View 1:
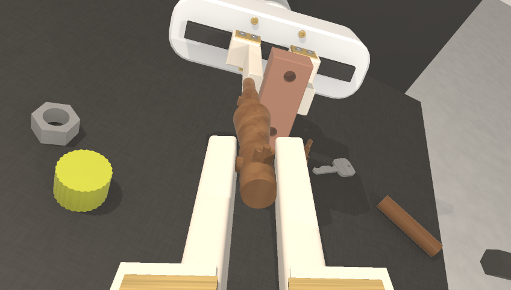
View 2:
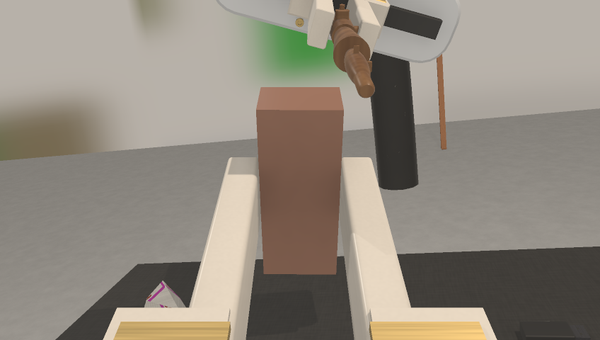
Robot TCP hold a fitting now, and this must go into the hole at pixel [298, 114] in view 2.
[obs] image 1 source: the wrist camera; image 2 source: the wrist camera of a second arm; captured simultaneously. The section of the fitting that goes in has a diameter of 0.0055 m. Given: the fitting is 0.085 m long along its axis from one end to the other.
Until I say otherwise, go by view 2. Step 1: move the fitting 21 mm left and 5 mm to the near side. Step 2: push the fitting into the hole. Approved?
Yes. It's already straight, so go ahead.
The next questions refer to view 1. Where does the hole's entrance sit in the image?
[289, 76]
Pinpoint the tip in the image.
[248, 82]
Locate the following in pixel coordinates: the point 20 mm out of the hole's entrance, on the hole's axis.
[293, 92]
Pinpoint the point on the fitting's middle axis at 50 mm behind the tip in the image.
[253, 134]
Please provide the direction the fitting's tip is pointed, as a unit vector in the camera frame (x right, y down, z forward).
[-0.05, -0.49, 0.87]
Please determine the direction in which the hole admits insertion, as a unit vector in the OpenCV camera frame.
[-0.01, -0.49, 0.87]
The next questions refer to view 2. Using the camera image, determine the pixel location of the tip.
[366, 91]
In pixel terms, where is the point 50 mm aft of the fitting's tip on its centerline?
[348, 45]
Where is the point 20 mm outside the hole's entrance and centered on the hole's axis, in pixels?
[298, 88]
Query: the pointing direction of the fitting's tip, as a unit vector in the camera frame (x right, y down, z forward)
[0.03, 0.50, -0.87]
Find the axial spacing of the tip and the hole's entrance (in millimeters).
20 mm
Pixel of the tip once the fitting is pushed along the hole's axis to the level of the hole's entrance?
[375, 117]
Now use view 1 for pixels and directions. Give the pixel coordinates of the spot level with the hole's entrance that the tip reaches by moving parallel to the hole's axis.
[248, 67]
